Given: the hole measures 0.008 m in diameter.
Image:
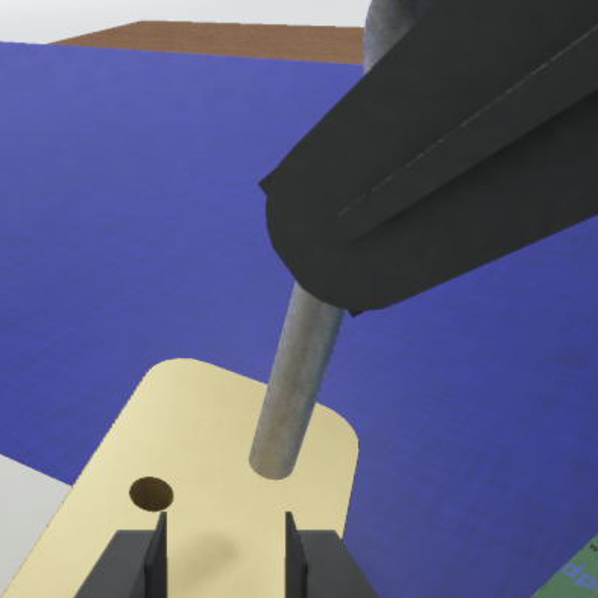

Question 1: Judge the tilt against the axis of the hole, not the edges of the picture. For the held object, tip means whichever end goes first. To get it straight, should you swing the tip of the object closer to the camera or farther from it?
closer
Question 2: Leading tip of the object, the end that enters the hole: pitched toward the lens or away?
Away
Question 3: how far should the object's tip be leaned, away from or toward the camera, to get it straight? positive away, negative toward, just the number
-1.7°
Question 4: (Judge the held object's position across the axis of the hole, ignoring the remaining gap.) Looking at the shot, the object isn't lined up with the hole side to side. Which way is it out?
Right
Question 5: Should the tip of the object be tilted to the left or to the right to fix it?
The tip should be tilted to the left.
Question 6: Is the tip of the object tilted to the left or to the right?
The tip is tilted to the right.
